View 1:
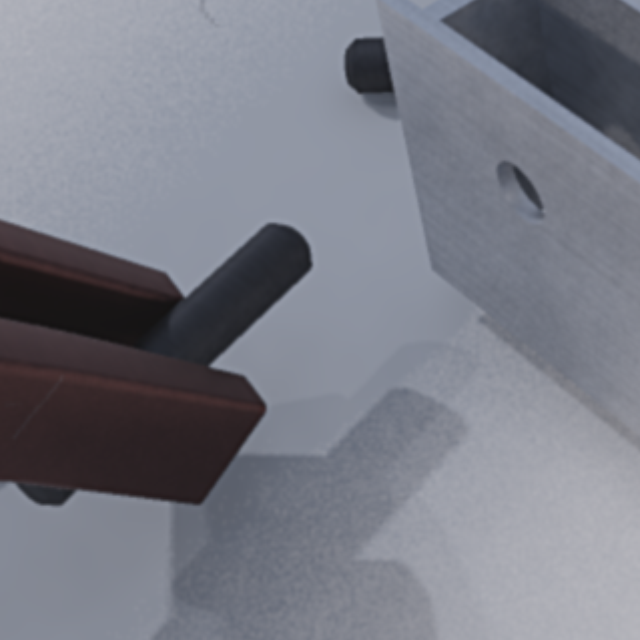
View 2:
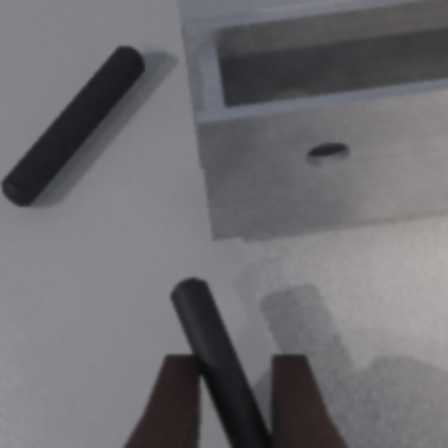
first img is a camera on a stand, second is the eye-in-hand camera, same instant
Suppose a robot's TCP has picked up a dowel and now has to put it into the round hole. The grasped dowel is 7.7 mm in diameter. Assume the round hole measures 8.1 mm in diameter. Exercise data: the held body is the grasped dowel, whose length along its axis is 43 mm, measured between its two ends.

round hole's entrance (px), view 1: (520, 192)
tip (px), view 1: (294, 241)
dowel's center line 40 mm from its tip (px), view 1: (50, 467)
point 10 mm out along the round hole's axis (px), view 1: (448, 239)
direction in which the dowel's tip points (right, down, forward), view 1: [0.54, -0.57, 0.62]
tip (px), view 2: (186, 284)
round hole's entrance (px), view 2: (327, 155)
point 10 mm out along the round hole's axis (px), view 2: (336, 204)
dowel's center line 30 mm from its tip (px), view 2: (243, 424)
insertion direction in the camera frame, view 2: [-0.13, -0.94, 0.32]
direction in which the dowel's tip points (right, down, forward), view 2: [-0.36, -0.88, 0.31]
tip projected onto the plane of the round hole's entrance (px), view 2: (178, 220)
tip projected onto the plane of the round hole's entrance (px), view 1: (387, 183)

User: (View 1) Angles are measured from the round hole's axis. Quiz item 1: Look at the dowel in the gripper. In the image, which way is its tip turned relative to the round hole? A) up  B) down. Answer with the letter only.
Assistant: A

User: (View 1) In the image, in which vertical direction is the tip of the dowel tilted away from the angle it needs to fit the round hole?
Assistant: Up

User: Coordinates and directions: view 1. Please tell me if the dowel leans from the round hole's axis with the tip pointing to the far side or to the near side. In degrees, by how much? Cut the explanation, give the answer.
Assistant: far side, 10°

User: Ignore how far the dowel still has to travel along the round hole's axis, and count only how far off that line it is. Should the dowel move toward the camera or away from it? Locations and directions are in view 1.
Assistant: toward

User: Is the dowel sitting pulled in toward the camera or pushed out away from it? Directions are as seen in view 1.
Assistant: Pushed out away from the camera, 32 mm.
